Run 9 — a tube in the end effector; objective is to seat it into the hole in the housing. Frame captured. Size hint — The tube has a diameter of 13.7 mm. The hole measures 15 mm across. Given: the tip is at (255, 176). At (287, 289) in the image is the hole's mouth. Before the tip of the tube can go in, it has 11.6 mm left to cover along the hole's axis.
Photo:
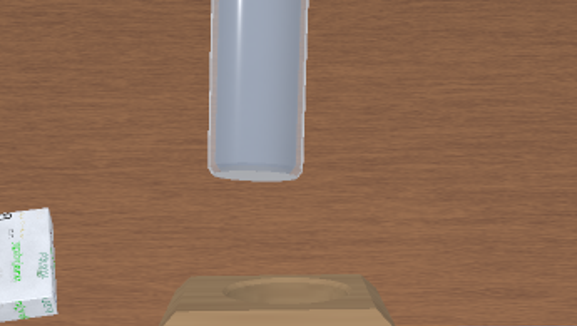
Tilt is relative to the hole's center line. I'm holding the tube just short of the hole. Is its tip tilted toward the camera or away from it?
Toward the camera.
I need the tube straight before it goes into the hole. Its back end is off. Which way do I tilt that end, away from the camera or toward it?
Toward the camera.
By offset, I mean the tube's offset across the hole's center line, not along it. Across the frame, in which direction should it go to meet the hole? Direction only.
right
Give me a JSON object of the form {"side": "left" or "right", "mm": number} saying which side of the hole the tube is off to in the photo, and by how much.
{"side": "left", "mm": 4.0}
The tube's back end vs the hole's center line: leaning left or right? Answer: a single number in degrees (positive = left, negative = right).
-3
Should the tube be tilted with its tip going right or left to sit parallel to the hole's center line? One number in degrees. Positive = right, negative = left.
+3
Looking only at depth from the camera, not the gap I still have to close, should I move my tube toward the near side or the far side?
Toward the near side.
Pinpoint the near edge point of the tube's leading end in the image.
(254, 170)
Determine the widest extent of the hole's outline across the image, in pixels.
121 px
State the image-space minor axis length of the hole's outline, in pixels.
25 px
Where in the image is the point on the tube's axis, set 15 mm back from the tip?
(258, 68)
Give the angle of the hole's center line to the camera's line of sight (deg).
78°
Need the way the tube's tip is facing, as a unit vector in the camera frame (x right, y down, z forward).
[-0.03, 0.99, 0.11]
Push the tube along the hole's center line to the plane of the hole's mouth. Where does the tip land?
(256, 256)
